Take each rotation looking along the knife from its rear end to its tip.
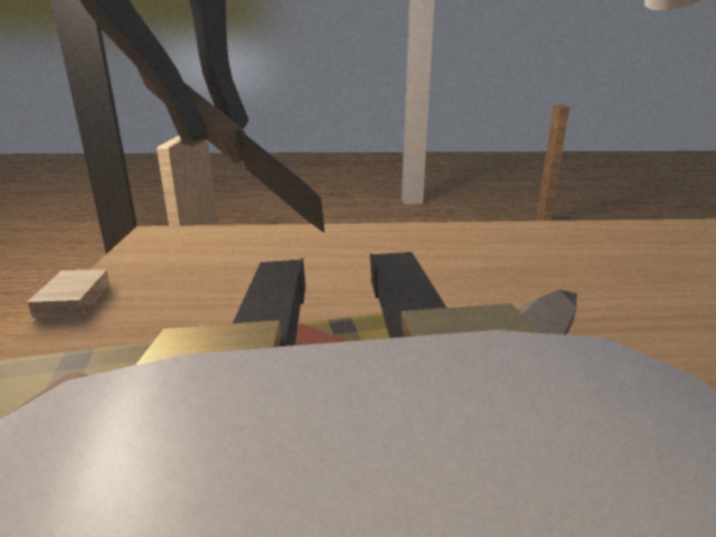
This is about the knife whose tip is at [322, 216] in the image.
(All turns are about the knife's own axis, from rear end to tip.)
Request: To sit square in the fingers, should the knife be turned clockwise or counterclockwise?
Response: counterclockwise
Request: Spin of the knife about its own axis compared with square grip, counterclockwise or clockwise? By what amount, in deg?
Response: clockwise, 13°
